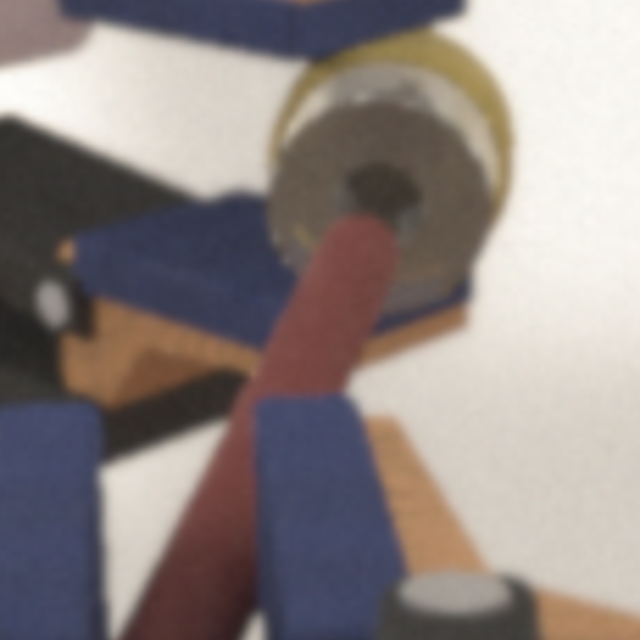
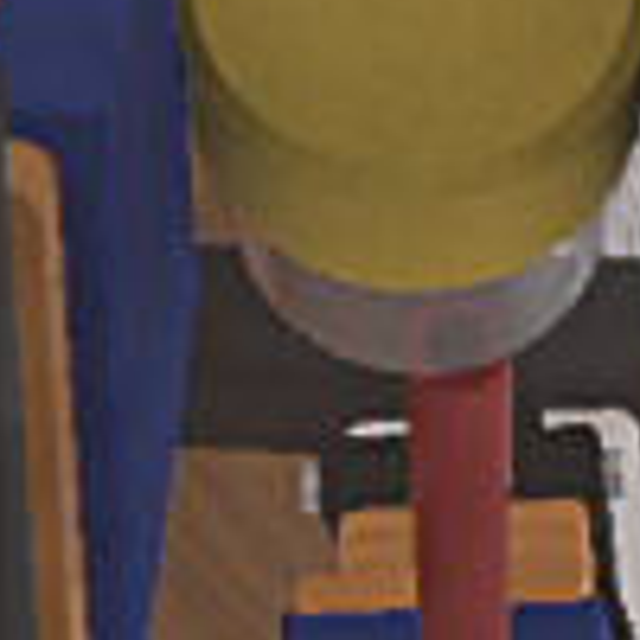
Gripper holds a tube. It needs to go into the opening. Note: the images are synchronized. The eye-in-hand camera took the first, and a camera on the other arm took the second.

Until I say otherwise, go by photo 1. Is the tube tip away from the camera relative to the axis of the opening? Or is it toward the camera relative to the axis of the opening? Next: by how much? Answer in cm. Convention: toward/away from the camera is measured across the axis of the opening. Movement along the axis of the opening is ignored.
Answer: Toward, 0.17 cm
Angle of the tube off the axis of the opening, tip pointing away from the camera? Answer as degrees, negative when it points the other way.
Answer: -1
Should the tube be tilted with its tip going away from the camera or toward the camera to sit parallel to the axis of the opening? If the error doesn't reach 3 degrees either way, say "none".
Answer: none
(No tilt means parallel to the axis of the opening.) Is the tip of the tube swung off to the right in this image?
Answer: Yes.
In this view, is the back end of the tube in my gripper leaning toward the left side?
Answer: Yes
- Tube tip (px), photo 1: (360, 253)
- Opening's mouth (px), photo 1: (378, 206)
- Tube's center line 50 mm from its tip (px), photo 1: (246, 500)
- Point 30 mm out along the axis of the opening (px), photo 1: (349, 319)
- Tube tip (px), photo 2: (456, 341)
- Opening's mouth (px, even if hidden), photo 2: (420, 196)
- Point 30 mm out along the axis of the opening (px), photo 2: (429, 414)
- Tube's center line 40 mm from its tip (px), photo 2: (463, 610)
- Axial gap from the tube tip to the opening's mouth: 1.90 cm
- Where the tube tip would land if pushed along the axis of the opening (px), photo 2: (453, 196)
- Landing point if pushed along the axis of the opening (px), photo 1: (377, 187)
